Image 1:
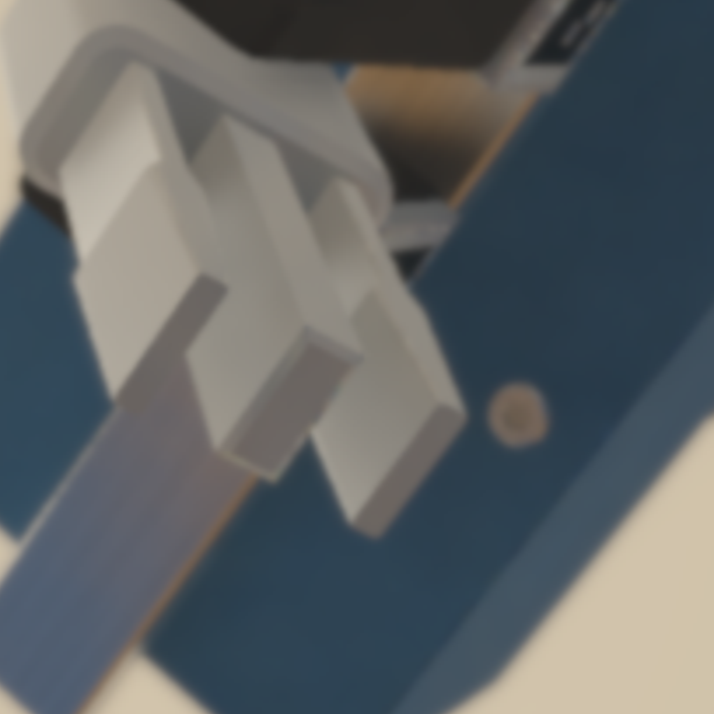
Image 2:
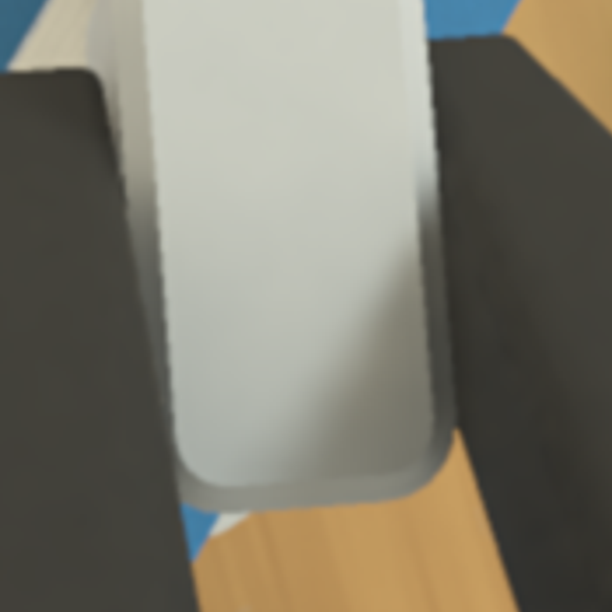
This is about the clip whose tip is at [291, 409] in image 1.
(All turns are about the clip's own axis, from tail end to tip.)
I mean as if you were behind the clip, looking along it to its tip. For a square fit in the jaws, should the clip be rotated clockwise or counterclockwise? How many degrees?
0 degrees
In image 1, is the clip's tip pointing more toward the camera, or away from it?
Toward
